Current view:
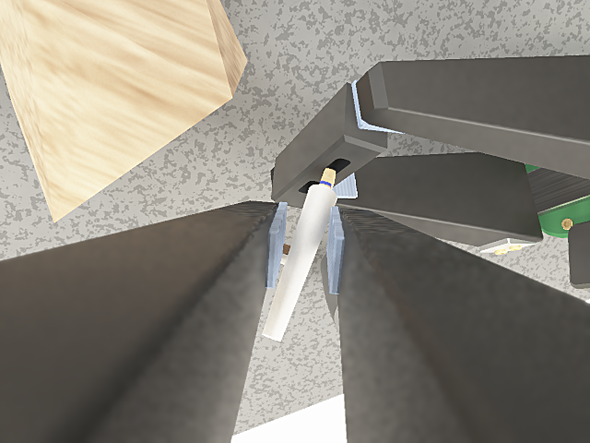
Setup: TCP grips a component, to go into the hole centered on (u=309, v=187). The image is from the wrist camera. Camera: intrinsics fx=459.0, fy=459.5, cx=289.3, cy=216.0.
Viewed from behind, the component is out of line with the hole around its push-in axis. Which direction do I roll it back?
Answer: Clockwise
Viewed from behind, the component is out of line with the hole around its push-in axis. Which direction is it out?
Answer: Counterclockwise
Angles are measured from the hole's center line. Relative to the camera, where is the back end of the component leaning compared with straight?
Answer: Away from the camera
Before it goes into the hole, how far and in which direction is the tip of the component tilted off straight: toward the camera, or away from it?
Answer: 2° toward the camera
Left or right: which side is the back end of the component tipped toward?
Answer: Left
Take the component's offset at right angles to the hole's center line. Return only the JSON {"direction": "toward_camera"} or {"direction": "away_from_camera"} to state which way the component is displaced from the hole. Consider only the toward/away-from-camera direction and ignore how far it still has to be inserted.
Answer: {"direction": "toward_camera"}
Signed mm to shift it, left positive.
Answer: 5 mm
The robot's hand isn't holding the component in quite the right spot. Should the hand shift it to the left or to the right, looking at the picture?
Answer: It should shift it to the left.
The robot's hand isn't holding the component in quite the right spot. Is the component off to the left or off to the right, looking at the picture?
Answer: It's off to the right.
